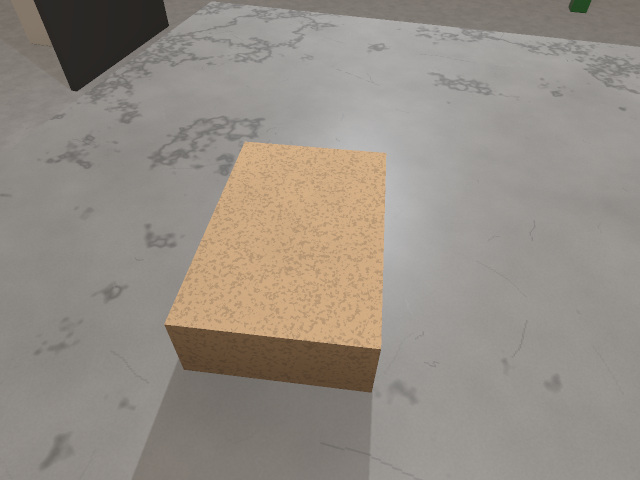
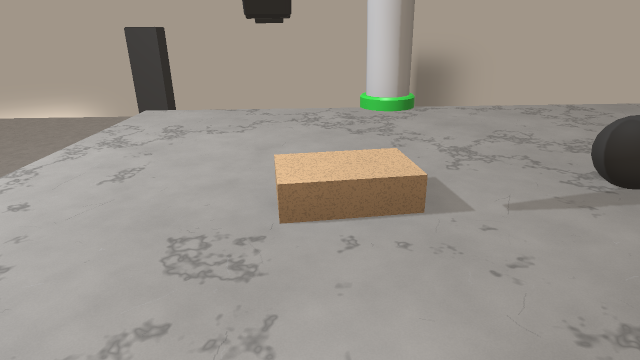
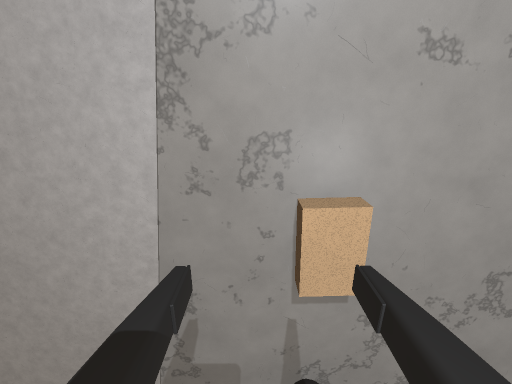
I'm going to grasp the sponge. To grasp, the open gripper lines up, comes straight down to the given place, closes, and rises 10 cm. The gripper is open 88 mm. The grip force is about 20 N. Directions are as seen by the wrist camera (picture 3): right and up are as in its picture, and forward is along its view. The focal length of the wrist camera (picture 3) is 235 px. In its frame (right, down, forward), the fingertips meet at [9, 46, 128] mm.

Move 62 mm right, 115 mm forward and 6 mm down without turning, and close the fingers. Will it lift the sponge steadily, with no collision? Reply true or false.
true

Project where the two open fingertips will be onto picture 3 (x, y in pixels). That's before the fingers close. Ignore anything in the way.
[282, 243] and [367, 242]
